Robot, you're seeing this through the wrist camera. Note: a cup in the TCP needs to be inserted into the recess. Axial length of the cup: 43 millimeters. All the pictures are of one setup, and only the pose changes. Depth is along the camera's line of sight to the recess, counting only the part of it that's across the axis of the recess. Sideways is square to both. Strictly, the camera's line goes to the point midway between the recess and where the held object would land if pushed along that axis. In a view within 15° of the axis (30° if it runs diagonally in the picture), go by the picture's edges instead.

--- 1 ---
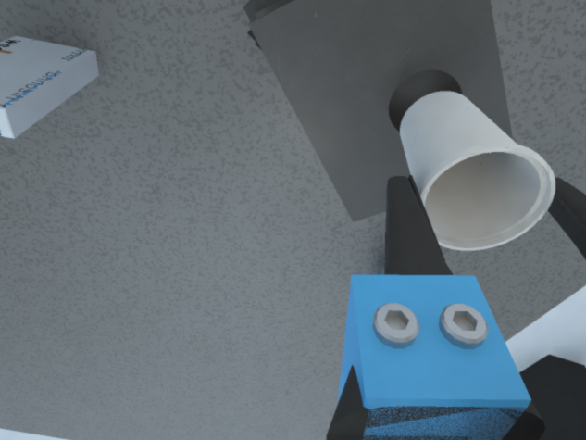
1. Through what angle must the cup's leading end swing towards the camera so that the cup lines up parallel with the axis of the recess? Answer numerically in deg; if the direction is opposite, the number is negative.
0
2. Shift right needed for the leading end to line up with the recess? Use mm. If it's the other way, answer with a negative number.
0
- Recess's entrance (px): x=425, y=105

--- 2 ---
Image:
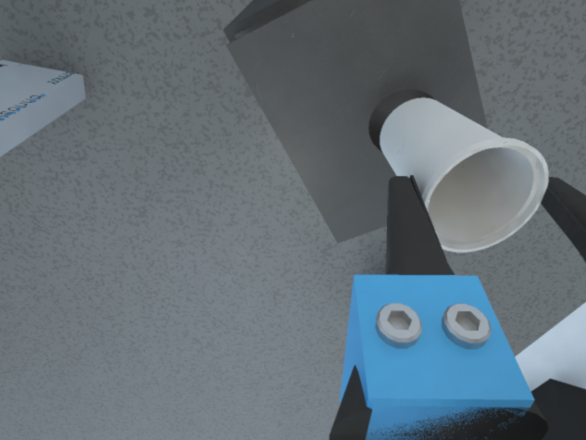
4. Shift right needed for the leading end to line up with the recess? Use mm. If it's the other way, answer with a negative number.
-2
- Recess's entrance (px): x=405, y=124

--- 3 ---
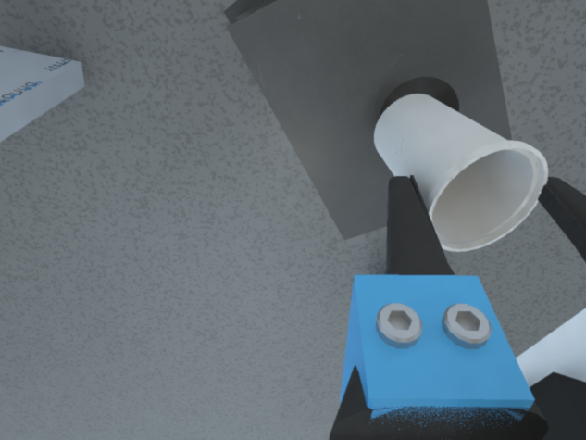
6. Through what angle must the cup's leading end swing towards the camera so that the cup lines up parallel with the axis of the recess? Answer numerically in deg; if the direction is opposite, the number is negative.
-9
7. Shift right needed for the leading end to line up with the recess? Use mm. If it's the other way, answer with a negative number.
5
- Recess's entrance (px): x=419, y=115

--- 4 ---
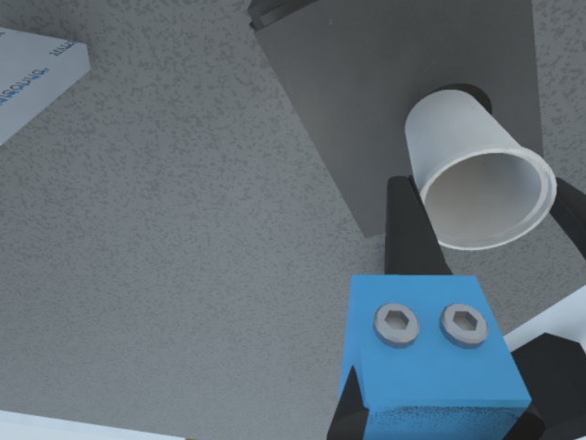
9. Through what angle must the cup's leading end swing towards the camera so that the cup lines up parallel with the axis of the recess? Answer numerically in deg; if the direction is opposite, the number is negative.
3
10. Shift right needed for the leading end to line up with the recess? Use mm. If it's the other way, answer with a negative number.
2
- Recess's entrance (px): x=449, y=121

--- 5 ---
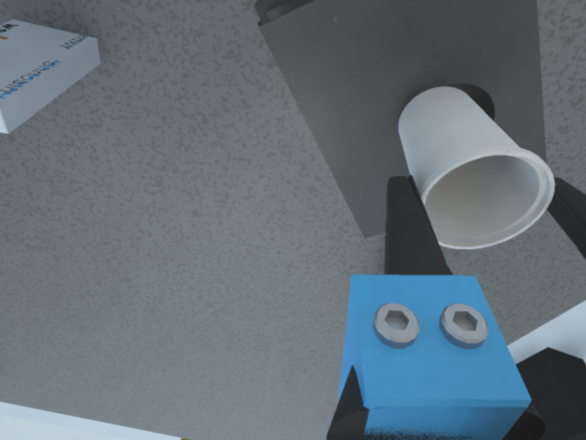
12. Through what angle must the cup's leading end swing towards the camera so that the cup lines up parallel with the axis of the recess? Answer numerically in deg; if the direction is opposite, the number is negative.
-2
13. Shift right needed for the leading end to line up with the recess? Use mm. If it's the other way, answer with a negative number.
5
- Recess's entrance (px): x=452, y=121
